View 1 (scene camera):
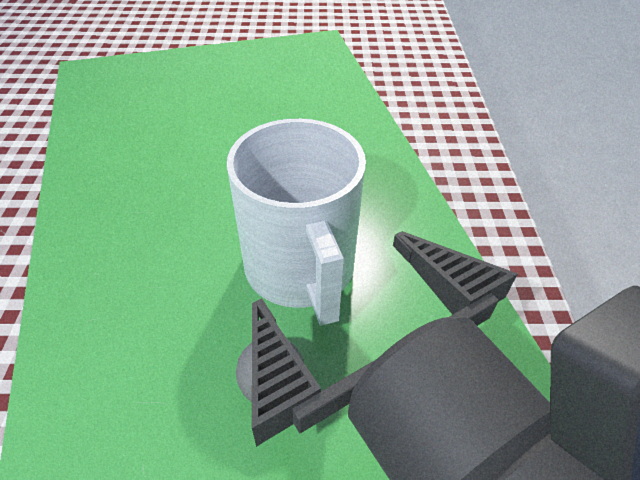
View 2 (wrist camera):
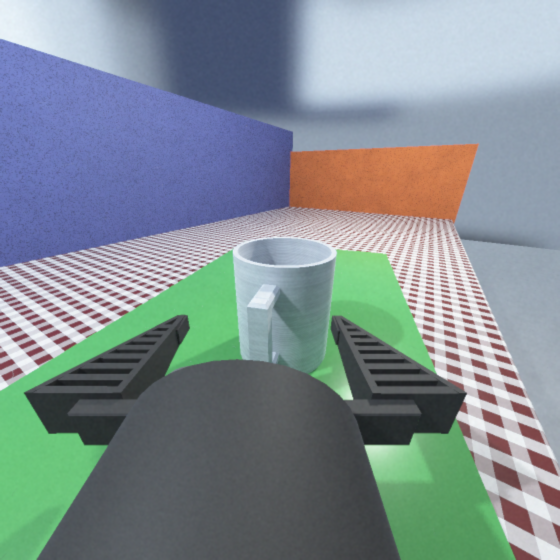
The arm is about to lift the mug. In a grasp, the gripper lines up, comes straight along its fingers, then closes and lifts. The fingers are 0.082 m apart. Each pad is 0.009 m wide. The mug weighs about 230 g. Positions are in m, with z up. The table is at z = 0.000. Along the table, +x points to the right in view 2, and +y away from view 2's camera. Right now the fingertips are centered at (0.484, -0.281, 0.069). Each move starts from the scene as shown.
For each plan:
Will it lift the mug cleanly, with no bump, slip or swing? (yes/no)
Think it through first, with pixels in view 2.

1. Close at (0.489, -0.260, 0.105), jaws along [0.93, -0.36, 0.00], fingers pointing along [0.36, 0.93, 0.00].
Open fingertips: (211, 244) and (339, 259)
Their height above the table: 0.105 m
Way in: clear.
Between the pads: nothing. They close 0.019 m to the side of it.
Answer: no

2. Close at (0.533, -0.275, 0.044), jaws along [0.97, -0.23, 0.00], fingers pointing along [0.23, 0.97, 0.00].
Open fingertips: (276, 339) and (407, 361)
Their height above the table: 0.044 m
Way in: a finger hits the mug at (268, 354).
Answer: no

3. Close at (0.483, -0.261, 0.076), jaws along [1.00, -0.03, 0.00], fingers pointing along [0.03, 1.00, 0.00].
Open fingertips: (197, 294) and (324, 296)
Their height above the table: 0.076 m
Way in: clear.
The fingers overlap it by 0.024 m from their tips.
Width at the pads: 0.015 m
Once gripped, the pads press on it head-on.
Weight: about 230 g
Center of mass: (281, 312)
The pads can hold that.
Answer: yes

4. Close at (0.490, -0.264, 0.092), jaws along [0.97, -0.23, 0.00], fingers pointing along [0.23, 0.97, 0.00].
Open fingertips: (209, 268) and (340, 281)
Their height above the table: 0.092 m
Way in: clear.
Between the pads: nothing. They close 0.005 m to the side of it.
Answer: no
